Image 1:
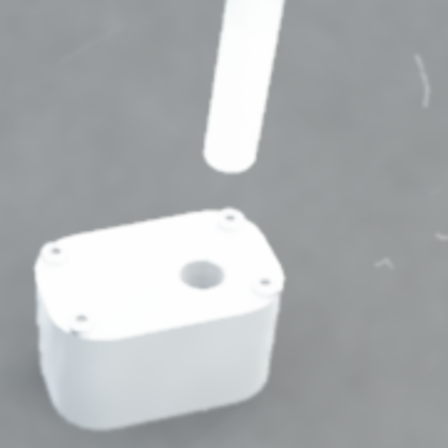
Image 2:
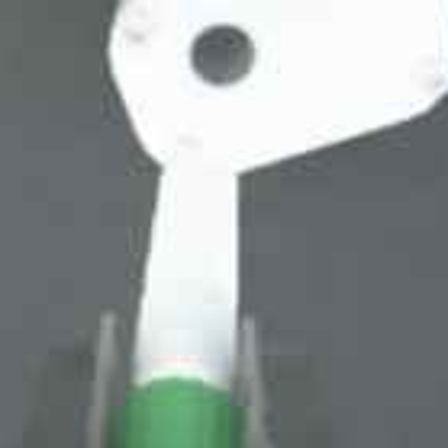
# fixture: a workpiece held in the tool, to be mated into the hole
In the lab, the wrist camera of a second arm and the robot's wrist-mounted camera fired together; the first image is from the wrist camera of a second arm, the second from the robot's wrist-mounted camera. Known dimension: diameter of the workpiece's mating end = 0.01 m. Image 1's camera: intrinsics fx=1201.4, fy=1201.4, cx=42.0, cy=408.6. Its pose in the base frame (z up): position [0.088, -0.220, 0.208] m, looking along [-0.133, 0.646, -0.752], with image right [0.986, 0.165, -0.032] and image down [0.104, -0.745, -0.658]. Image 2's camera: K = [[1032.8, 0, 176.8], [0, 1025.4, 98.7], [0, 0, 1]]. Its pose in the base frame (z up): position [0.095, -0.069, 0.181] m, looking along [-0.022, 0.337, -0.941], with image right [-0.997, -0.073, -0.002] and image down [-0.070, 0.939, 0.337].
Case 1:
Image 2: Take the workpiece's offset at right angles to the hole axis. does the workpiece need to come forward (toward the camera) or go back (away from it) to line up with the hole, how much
forward, 10 mm
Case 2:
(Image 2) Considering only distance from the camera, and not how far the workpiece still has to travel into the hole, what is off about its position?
It is too far from the camera
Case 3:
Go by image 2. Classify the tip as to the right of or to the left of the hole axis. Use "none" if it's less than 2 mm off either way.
left
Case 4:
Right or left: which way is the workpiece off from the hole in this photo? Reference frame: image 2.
It's off to the left.
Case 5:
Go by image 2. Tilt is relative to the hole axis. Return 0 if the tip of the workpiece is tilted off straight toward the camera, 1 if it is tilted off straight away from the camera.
0
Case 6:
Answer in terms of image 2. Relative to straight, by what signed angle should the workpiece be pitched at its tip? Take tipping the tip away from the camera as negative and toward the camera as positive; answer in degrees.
-3°
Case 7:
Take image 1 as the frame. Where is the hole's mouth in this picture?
(202, 272)
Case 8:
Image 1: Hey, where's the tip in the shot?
(228, 158)
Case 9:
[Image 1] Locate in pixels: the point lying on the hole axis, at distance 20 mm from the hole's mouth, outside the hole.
(208, 199)
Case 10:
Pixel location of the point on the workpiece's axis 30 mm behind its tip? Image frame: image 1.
(250, 26)
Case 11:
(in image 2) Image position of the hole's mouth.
(223, 57)
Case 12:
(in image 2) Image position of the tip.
(199, 180)
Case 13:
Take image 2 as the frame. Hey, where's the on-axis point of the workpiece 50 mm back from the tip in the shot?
(178, 428)
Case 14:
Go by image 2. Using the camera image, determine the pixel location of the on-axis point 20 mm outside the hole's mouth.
(229, 101)
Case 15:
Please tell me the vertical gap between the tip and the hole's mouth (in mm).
23 mm
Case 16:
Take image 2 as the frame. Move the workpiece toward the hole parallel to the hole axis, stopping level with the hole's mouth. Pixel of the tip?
(196, 121)
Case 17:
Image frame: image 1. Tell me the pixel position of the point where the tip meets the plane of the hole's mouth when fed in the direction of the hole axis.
(220, 240)
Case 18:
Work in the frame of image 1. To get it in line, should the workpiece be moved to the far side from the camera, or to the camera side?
To the camera side, 11 mm.
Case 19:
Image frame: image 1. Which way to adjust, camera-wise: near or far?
Near.
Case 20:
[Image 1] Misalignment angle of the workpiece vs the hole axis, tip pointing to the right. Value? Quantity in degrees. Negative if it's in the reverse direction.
-3
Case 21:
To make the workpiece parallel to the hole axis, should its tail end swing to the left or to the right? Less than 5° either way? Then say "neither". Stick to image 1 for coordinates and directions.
neither
